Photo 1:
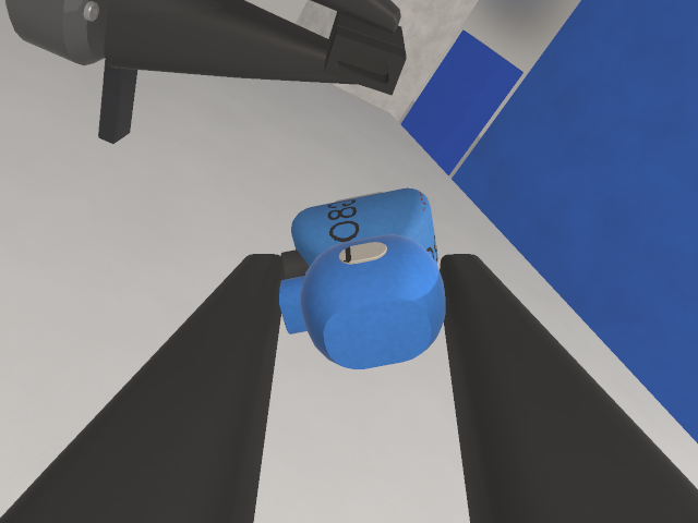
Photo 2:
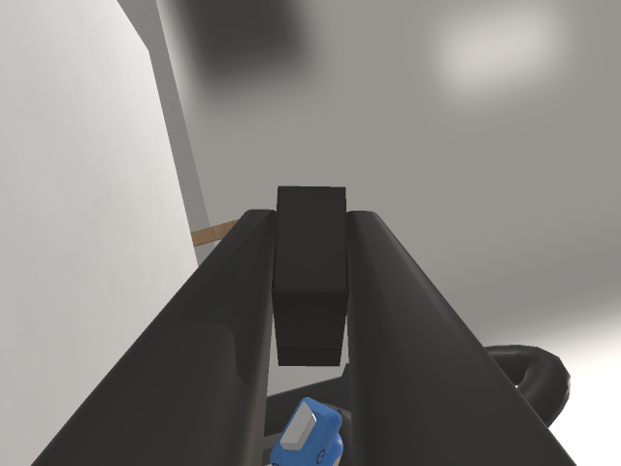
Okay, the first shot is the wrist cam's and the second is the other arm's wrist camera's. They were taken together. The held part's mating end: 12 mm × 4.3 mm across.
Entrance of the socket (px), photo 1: x=364, y=65
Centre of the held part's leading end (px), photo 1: x=360, y=207
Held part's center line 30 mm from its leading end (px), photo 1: x=373, y=303
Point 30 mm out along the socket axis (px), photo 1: x=365, y=120
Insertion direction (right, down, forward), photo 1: [0.01, -0.61, 0.79]
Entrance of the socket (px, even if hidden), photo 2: x=309, y=317
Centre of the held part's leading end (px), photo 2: x=298, y=424
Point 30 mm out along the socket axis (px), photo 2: x=308, y=383
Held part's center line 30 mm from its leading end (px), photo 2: x=315, y=456
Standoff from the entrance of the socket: 0.0583 m
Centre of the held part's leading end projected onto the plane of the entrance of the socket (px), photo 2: x=294, y=317
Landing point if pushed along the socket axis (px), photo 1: x=361, y=75
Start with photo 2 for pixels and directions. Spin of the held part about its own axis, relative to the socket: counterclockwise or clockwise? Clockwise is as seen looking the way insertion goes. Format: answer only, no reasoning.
Counterclockwise
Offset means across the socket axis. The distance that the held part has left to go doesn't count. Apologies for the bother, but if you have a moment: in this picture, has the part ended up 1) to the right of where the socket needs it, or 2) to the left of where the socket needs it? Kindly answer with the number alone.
2
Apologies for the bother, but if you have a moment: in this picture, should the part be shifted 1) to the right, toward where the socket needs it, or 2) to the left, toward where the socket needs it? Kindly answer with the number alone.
1
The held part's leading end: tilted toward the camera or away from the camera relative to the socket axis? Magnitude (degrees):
0 degrees
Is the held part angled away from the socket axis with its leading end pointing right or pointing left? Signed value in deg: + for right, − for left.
-10
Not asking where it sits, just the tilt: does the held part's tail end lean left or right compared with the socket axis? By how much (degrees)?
Right, 10 degrees
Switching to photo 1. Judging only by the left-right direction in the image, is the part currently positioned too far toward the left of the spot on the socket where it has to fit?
Yes
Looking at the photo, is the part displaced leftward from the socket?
Yes
